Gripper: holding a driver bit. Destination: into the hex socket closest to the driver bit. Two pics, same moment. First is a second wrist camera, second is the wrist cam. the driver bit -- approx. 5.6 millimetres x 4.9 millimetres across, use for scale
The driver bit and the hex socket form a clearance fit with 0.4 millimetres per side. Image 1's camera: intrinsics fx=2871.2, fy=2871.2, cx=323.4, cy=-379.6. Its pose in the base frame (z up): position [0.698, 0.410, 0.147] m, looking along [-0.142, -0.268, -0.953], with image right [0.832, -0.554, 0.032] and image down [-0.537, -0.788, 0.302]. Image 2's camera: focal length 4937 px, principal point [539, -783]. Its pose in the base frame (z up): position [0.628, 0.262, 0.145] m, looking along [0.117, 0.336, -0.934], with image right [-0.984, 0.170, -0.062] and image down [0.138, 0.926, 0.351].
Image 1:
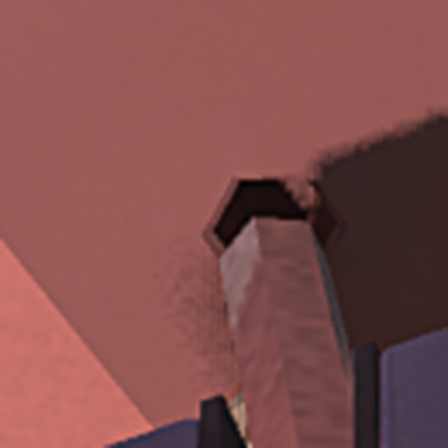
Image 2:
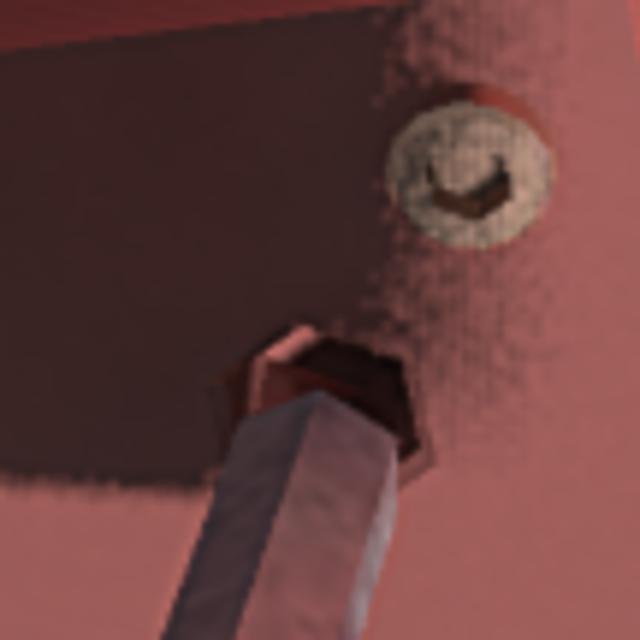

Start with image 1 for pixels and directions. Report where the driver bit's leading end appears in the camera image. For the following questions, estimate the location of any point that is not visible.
[273, 259]
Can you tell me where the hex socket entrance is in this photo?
[275, 231]
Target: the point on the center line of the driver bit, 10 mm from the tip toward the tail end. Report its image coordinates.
[295, 366]
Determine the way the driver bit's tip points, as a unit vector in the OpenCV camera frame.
[-0.12, -0.30, 0.95]
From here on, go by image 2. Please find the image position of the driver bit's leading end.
[320, 463]
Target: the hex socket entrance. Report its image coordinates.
[321, 424]
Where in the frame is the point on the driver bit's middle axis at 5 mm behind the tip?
[288, 557]
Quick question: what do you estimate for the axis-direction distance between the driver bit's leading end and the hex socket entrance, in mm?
2.4
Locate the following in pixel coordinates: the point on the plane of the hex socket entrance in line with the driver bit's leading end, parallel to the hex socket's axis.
[328, 419]
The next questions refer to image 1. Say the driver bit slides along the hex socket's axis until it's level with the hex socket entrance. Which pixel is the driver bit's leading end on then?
[273, 236]
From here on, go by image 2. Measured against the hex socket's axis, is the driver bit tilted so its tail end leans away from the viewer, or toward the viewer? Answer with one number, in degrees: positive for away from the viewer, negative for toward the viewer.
-1.1
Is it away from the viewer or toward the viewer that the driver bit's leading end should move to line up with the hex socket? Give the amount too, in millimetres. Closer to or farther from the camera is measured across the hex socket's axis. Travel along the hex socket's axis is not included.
0.2 mm away
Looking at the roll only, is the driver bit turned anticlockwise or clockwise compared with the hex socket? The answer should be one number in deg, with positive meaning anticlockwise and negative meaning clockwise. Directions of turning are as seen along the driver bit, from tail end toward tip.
-12.1
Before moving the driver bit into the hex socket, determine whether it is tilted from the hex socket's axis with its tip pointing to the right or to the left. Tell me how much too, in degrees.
5.0 degrees right
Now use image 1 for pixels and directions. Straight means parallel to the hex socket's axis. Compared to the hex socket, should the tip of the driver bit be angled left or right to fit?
Right.
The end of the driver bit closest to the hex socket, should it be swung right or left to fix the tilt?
It should be swung right.
